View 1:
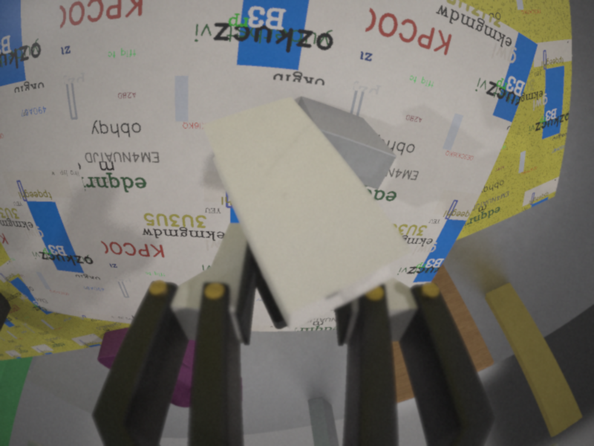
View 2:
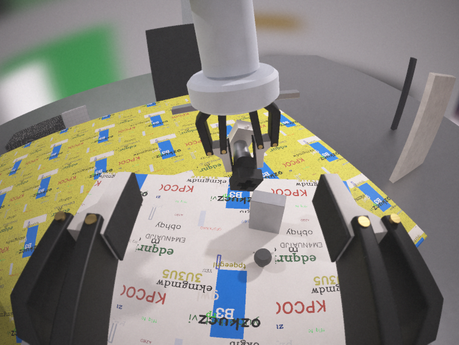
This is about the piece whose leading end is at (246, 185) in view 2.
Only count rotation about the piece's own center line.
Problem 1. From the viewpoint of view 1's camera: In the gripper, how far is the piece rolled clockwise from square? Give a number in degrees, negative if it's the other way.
-26

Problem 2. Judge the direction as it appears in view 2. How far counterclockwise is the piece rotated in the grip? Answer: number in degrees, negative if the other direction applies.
-26

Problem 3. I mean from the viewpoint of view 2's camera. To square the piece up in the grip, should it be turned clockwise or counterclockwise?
counterclockwise

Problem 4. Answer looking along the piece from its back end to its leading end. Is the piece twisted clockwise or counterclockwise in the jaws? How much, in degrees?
counterclockwise, 26°

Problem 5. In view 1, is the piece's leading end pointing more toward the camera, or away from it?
away

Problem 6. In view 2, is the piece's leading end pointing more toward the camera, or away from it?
toward
